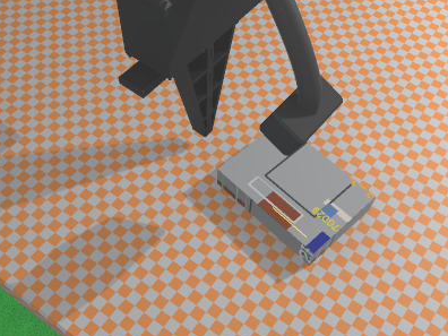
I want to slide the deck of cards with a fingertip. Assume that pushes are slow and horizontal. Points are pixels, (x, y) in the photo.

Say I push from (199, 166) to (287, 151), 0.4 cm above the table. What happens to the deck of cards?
It slides, and turns clockwise by about 20° (seen from above).
